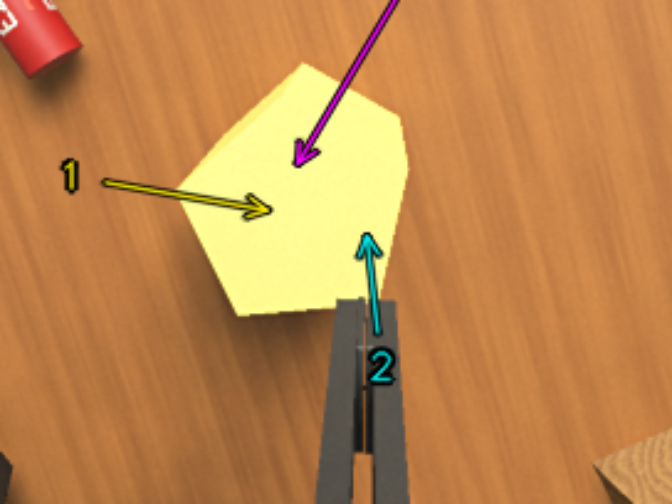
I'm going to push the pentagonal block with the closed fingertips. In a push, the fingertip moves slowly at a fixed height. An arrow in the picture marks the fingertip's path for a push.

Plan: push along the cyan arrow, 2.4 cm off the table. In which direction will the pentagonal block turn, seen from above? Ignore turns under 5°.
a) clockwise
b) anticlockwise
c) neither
b
